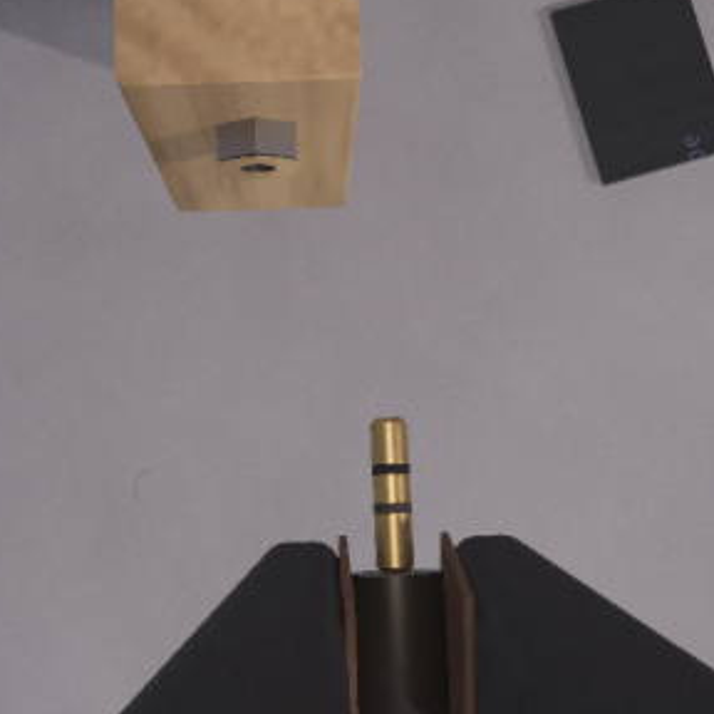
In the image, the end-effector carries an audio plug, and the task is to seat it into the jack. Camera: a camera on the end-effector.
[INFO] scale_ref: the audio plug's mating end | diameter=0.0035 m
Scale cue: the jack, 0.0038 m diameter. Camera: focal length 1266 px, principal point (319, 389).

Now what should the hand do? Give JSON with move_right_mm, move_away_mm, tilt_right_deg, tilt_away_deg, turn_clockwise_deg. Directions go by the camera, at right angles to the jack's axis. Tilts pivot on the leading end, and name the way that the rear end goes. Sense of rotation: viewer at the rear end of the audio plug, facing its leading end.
{"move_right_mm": -12.0, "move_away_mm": 17.9, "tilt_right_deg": 0, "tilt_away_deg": 0, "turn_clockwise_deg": 0}
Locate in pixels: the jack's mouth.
(258, 168)
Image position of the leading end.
(388, 417)
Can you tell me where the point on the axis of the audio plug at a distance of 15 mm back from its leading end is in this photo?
(396, 583)
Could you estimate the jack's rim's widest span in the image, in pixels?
35
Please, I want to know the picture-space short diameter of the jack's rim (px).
9
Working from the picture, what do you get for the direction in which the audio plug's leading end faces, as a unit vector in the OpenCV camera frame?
[-0.04, -1.00, 0.08]
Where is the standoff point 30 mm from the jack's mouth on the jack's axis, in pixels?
(267, 447)
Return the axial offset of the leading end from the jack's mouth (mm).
28.3
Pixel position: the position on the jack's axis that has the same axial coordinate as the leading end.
(266, 431)
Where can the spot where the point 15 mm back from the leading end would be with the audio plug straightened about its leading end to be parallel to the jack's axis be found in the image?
(395, 583)
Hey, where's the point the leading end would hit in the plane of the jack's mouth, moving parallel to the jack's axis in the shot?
(376, 115)
